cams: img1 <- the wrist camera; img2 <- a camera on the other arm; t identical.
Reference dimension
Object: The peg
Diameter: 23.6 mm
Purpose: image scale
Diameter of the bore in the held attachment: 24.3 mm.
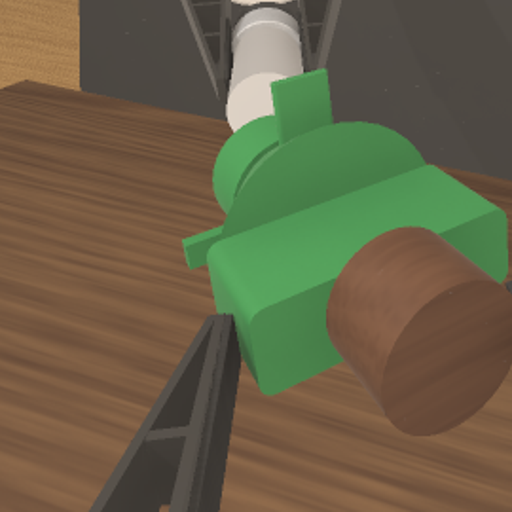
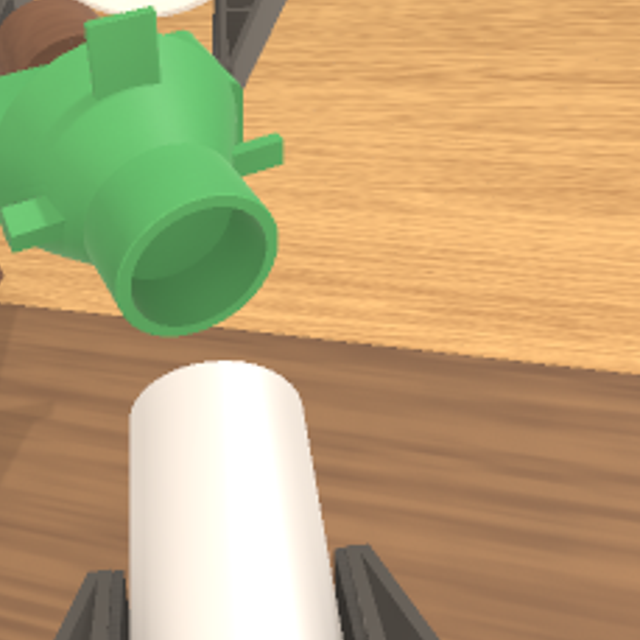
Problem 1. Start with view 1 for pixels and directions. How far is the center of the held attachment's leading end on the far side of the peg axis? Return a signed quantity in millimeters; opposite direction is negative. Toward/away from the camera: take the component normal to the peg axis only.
2
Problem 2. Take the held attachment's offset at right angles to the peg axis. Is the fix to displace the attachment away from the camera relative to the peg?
No
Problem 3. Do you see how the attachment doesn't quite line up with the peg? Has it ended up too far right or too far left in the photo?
It's ended up too far right.
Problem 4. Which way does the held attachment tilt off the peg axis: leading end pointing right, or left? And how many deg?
left, 21.3°
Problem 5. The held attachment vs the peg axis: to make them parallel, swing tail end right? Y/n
no
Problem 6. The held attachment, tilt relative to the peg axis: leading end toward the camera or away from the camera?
away
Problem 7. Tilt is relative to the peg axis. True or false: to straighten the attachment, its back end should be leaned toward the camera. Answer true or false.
false
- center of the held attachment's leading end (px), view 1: (270, 169)
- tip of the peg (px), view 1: (267, 110)
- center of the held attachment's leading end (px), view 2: (200, 268)
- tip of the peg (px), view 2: (216, 420)
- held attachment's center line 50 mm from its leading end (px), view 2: (94, 116)
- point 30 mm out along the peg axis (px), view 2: (203, 270)
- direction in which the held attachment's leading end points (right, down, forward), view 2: [0.44, 0.56, -0.70]
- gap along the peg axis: 33 mm
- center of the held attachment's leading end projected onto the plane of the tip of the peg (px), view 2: (214, 431)
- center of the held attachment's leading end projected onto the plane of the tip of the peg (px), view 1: (270, 117)
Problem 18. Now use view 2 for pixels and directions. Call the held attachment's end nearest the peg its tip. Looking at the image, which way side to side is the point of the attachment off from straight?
Right
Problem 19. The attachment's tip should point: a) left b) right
a
